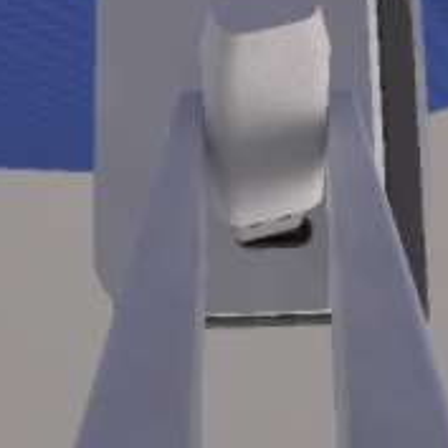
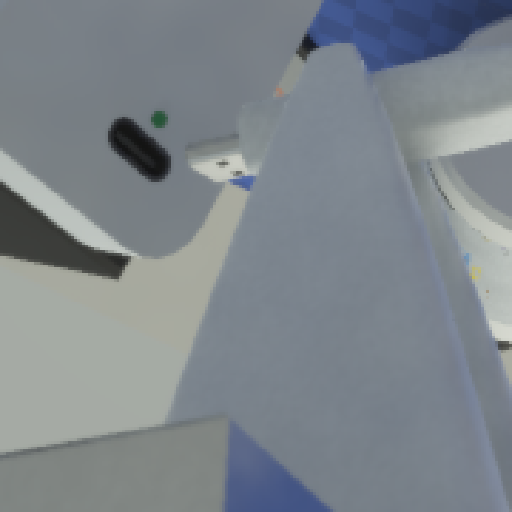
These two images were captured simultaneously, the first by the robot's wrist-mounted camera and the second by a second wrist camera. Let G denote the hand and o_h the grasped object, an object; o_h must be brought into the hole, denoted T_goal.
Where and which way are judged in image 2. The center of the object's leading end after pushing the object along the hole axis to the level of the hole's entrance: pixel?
[145, 158]

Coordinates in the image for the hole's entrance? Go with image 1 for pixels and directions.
[273, 231]

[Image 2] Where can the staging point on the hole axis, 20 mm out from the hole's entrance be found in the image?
[263, 162]

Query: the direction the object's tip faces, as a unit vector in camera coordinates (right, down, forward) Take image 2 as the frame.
[-0.93, 0.25, 0.26]

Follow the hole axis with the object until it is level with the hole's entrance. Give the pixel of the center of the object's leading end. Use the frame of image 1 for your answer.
[283, 233]

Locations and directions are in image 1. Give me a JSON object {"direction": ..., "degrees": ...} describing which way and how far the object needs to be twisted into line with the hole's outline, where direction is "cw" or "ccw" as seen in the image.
{"direction": "cw", "degrees": 18}

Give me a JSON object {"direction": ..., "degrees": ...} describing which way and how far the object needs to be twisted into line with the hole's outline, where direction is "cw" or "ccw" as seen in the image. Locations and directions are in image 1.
{"direction": "cw", "degrees": 18}

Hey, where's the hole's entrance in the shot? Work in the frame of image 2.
[140, 150]

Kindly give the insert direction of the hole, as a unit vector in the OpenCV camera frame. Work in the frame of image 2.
[-0.74, 0.03, 0.67]

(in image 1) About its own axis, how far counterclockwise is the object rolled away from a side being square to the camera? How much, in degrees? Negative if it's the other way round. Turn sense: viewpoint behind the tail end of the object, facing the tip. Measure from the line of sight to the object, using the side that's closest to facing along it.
16

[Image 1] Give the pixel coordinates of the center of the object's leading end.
[267, 226]

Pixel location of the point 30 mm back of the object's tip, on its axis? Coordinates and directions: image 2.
[469, 100]

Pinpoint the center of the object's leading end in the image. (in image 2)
[201, 164]

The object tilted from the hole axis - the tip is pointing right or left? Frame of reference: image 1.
left

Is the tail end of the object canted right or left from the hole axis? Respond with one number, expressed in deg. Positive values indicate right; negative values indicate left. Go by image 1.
11

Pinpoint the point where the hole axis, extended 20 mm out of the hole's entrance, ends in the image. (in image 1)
[234, 216]

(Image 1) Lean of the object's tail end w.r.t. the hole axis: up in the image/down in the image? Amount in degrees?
up, 27°

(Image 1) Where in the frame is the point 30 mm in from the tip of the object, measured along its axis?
[265, 61]

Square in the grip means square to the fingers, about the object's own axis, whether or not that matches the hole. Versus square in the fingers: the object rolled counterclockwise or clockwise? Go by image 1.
counterclockwise

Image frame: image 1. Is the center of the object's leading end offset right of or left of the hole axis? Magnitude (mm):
right, 1.2 mm

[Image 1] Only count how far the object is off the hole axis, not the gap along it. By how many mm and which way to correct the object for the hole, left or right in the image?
1.2 mm left

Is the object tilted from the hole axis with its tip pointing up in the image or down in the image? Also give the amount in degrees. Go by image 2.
down, 17°

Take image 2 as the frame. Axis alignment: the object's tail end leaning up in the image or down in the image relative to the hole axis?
up

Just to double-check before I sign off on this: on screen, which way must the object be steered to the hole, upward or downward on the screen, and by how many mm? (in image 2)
Upward, 0.8 mm

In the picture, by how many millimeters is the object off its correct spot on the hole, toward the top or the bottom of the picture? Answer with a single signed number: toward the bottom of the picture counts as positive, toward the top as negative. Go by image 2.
+0.8 mm
